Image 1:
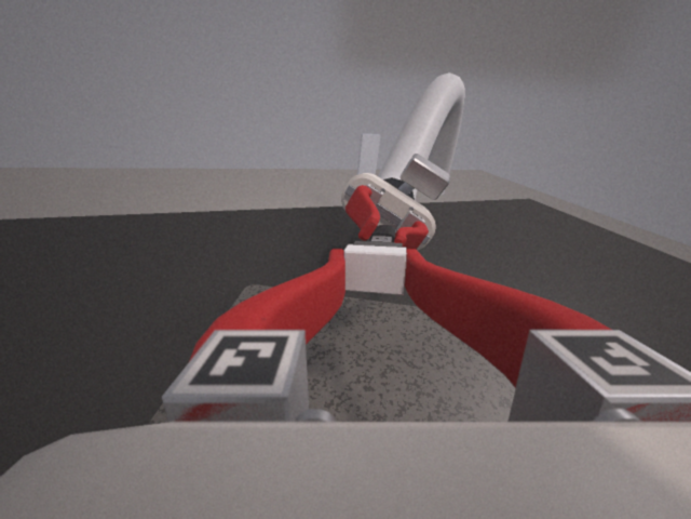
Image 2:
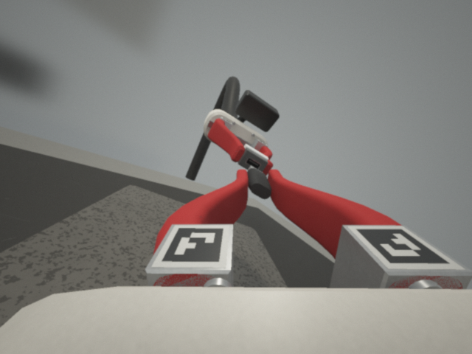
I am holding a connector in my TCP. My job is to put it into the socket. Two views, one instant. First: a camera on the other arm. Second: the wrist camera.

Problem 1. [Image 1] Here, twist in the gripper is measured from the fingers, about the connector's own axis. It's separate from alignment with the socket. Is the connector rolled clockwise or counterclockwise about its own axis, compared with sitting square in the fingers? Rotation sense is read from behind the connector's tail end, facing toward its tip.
clockwise

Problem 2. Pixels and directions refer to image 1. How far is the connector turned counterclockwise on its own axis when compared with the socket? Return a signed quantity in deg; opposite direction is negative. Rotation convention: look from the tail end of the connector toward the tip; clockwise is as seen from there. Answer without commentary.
0.0

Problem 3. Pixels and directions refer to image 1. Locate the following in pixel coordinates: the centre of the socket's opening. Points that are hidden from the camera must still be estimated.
[377, 257]

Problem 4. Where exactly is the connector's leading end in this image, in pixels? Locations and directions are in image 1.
[380, 244]

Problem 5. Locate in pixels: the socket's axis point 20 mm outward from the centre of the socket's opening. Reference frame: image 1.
[380, 246]

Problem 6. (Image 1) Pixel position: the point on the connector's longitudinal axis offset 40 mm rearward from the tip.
[384, 230]

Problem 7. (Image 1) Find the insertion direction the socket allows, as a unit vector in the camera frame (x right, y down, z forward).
[-0.18, 0.31, -0.93]

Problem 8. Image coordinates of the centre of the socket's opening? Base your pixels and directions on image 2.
[253, 163]

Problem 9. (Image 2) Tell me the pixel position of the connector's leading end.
[255, 171]

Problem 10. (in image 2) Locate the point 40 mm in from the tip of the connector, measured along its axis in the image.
[260, 190]

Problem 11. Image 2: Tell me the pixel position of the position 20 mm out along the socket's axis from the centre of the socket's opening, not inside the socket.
[254, 169]

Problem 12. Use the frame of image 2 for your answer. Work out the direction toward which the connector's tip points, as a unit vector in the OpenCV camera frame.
[0.02, -0.31, 0.95]

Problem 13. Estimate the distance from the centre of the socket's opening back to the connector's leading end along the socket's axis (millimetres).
25.1 mm

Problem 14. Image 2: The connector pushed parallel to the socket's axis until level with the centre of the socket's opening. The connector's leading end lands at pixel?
[253, 163]

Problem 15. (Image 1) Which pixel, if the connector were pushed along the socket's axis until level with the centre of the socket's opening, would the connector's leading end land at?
[377, 257]

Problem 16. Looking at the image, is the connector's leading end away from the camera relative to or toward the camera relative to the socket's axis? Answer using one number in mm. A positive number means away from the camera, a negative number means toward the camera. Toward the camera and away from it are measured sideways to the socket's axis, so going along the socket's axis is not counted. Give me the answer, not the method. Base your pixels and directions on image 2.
0.0
